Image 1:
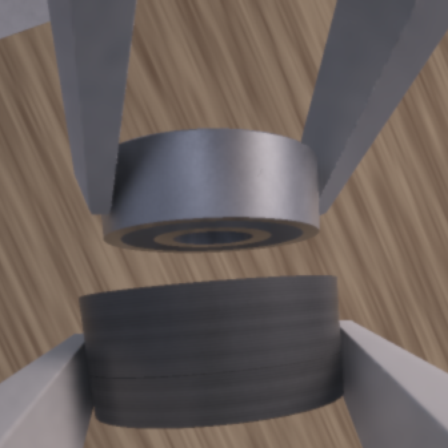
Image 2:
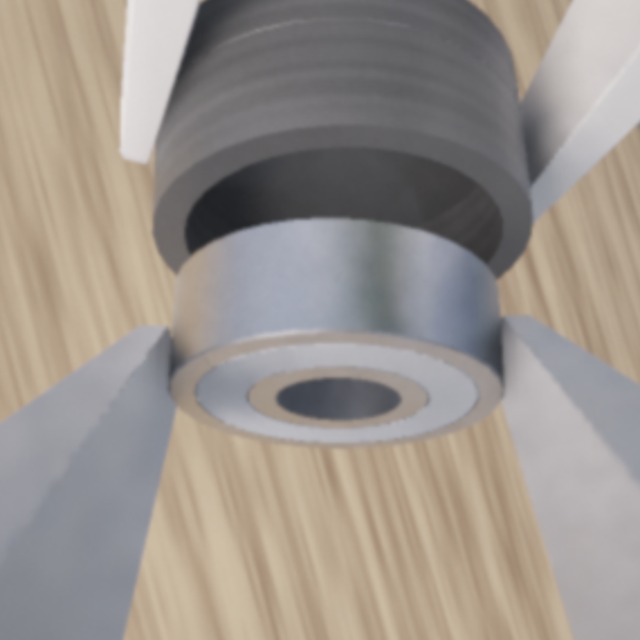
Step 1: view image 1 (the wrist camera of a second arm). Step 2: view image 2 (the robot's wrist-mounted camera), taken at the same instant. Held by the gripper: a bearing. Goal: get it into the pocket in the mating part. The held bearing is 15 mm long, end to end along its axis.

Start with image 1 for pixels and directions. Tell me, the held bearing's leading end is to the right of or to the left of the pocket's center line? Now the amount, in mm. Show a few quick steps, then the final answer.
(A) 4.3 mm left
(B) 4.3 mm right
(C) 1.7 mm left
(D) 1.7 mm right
Leading end at [213, 238], pocket at [210, 288]
Gap along the axis ≈ 10.4 mm
Pushed straight in, it lands at [217, 287]
Its miss has a component of 7.9 px to the right
Scale that way ≈ 4.6 px/mm
Offset = 7.9 / 4.6 = 1.7 mm
Final answer: D
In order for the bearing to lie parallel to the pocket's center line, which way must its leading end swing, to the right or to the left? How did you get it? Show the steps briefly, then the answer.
Leading end at [213, 238]
10 mm back along its center line: [210, 189]
If it were straight, that would be at [208, 189]
The difference has a component of 1.7 px to the right
At about 4.74 px/mm, that's 1.7 / 4.74 = 0.4 mm
Its back end leans asin(0.4 / 10) = 2° that way, so its leading end points to the left
Final answer: Right
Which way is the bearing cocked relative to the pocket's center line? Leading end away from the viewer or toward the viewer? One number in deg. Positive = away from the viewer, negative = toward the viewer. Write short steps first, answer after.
Leading end at [213, 238]
10 mm back along its center line: [210, 189]
If it were straight, that would be at [208, 189]
The difference has a component of 0.2 px away from the viewer
At about 1.07 px/mm, that's 0.2 / 1.07 = 0.2 mm
Its back end leans asin(0.2 / 10) = 1° that way, so its leading end points toward the viewer
Final answer: -1
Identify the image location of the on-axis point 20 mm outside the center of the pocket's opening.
[200, 192]
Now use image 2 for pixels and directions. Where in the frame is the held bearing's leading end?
[339, 303]
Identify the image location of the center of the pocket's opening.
[346, 243]
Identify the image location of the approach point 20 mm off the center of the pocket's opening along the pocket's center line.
[351, 369]
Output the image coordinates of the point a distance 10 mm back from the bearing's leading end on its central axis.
[339, 369]
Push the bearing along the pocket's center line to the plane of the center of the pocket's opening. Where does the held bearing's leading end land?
[336, 239]
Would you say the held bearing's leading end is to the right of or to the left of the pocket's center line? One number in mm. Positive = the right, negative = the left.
-1.4
